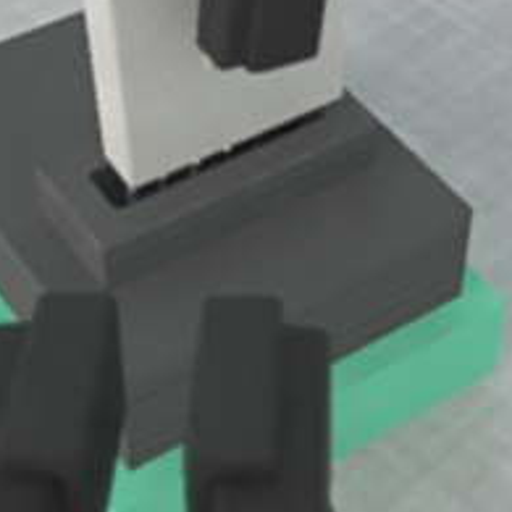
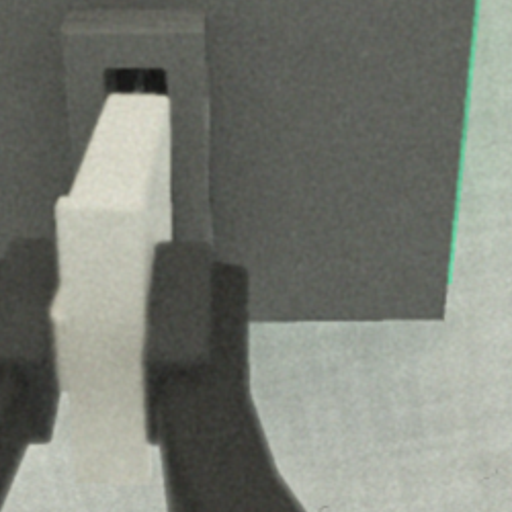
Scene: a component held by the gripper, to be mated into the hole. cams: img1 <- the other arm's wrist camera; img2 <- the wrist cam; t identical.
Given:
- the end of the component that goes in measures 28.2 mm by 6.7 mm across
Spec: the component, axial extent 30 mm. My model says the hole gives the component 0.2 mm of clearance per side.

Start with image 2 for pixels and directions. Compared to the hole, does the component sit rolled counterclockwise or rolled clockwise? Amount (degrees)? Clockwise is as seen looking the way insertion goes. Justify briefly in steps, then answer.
Across its leading end, its midline runs from [112, 209] to [170, 211]
Matched to the hole, that would run from [112, 210] to [170, 210]
So it's rolled about 2° clockwise
=> Clockwise, 2°
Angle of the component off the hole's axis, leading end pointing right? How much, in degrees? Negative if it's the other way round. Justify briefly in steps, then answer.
Leading end at [141, 210]
20 mm back along its center line: [119, 300]
If it were straight, that would be at [126, 305]
The difference has a component of 7.2 px left
At about 10.19 px/mm, that's 7.2 / 10.19 = 0.7 mm
Its tail end leans asin(0.7 / 20) = 2° that way, so its leading end points right
=> 2
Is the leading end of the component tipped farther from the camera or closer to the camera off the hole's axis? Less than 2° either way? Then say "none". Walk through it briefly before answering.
Leading end at [141, 210]
20 mm back along its center line: [119, 300]
If it were straight, that would be at [126, 305]
The difference has a component of 3.5 px closer to the camera
At about 8.5 px/mm, that's 3.5 / 8.5 = 0.4 mm
Its tail end leans asin(0.4 / 20) = 1° that way, so its leading end points farther from the camera
=> none
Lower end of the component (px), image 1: [226, 125]
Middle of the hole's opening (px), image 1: [209, 144]
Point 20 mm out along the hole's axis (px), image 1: [202, 4]
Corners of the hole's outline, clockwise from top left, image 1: [85, 174], [294, 83], [327, 116], [116, 211]
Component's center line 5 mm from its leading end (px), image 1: [224, 92]
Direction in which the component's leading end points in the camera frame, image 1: [-0.03, 0.63, 0.78]
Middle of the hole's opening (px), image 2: [141, 185]
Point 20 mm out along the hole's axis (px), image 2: [126, 274]
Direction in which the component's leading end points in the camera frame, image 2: [0.02, -0.47, 0.88]
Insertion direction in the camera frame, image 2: [-0.01, -0.50, 0.87]
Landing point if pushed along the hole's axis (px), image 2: [142, 202]
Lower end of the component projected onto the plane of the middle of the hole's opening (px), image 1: [226, 137]
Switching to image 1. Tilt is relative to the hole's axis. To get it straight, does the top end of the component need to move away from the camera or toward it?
Away
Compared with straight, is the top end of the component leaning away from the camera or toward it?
Toward
